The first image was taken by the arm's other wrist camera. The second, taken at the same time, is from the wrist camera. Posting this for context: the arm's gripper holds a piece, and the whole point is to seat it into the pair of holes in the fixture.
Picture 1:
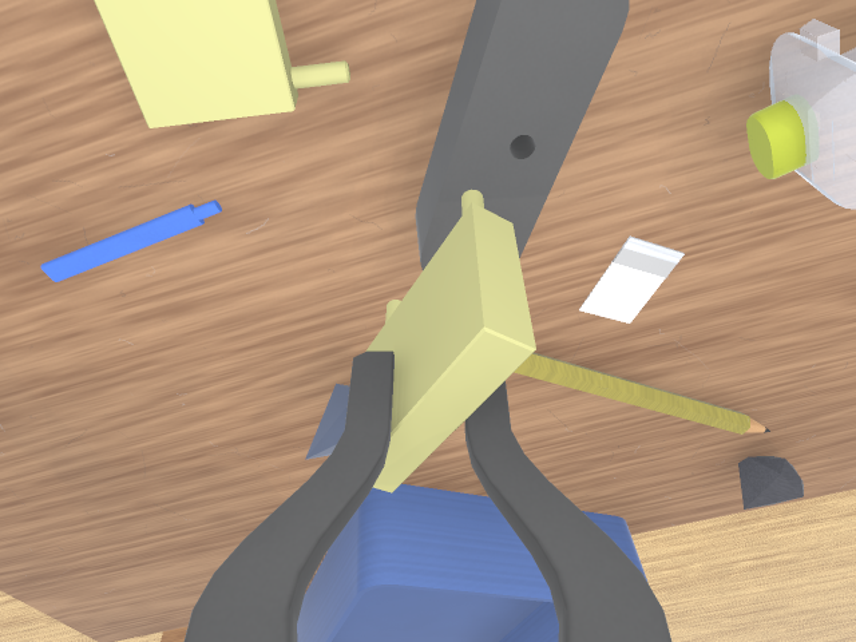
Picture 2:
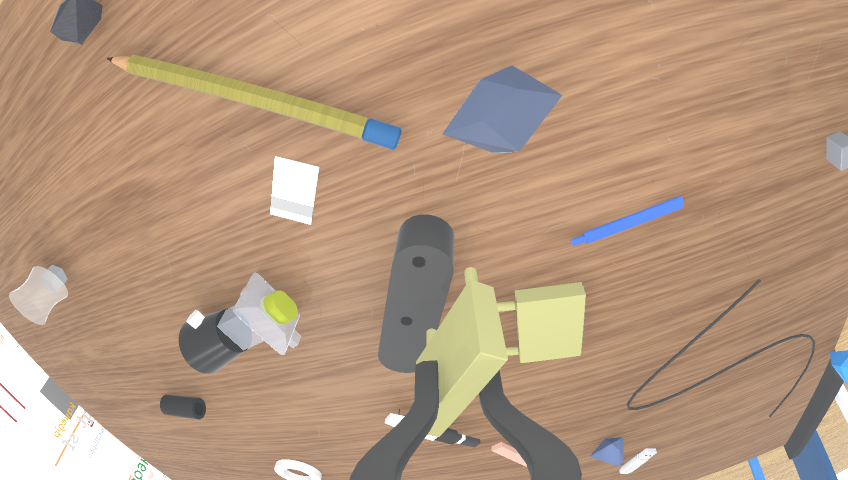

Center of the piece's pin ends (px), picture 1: (431, 255)
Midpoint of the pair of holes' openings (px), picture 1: (496, 214)
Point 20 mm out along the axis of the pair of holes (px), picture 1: (510, 260)
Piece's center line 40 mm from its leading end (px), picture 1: (431, 385)
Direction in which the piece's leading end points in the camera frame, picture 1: [0.00, -0.68, 0.73]
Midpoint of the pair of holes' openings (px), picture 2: (412, 293)
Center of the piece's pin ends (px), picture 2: (450, 303)
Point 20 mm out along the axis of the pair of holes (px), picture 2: (407, 326)
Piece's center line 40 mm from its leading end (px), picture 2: (456, 380)
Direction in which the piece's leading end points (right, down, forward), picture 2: [-0.01, -0.52, 0.85]
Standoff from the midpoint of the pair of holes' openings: 11 mm
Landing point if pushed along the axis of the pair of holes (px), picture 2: (450, 285)
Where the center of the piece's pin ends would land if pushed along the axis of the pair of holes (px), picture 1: (427, 230)
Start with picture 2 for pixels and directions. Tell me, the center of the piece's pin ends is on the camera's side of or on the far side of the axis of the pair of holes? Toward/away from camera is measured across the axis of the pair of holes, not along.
Camera's side
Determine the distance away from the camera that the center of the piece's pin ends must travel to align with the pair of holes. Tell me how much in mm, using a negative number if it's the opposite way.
+6
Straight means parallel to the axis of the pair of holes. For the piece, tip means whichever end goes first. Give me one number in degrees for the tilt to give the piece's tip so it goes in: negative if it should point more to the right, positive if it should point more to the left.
-4°
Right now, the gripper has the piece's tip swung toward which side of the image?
Left
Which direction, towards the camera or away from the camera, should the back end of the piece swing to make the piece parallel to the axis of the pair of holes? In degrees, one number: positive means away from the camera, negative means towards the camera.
+2
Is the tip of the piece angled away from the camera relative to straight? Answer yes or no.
yes
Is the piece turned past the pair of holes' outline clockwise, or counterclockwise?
clockwise
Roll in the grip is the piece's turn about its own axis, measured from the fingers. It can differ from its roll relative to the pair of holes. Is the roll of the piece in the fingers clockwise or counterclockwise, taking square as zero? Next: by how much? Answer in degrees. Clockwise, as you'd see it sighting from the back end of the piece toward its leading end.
Clockwise, 30°
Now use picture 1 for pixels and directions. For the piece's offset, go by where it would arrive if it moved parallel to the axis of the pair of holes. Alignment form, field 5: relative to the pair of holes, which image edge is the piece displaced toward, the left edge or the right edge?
Left edge
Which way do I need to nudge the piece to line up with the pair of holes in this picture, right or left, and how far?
Right, 17 mm
